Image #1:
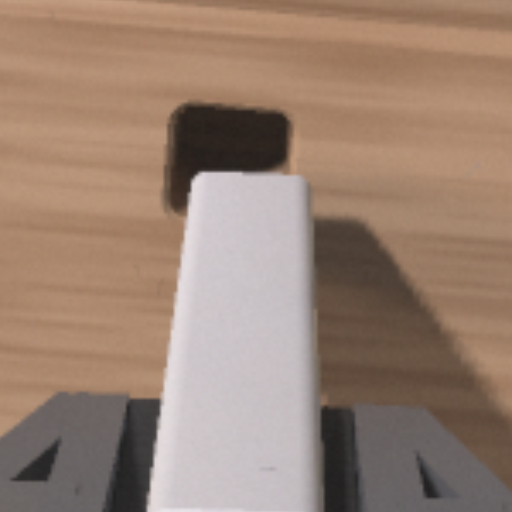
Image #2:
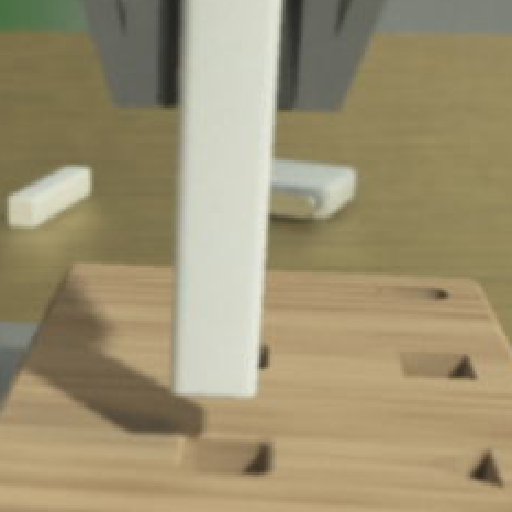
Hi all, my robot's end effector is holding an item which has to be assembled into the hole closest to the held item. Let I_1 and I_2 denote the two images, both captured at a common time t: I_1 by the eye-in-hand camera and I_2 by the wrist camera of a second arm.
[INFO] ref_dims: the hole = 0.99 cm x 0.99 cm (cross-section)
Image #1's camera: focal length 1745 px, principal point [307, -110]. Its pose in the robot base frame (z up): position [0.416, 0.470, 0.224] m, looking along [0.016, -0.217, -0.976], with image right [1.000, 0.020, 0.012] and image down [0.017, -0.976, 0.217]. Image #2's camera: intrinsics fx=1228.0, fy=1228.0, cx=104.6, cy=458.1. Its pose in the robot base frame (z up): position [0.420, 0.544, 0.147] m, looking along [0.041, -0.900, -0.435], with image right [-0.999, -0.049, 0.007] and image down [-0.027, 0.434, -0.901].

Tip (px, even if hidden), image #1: [249, 227]
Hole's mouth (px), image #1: [230, 167]
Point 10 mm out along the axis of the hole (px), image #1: [226, 215]
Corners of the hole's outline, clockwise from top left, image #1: [176, 106], [295, 116], [284, 228], [167, 218]
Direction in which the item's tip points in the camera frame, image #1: [-0.01, -0.22, 0.98]
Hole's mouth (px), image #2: [225, 452]
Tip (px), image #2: [212, 383]
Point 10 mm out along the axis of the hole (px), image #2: [229, 371]
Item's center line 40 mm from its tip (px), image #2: [230, 10]
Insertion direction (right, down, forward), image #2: [-0.01, 0.90, 0.43]
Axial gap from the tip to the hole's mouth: 7.7 mm
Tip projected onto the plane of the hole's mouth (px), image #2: [209, 444]
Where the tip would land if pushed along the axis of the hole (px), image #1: [251, 189]
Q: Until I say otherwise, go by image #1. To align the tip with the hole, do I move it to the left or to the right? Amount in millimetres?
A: Left, 1.9 mm
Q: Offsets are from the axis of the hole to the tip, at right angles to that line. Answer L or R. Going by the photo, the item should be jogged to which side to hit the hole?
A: L
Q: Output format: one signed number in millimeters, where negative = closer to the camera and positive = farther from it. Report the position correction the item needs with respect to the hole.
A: -1.9
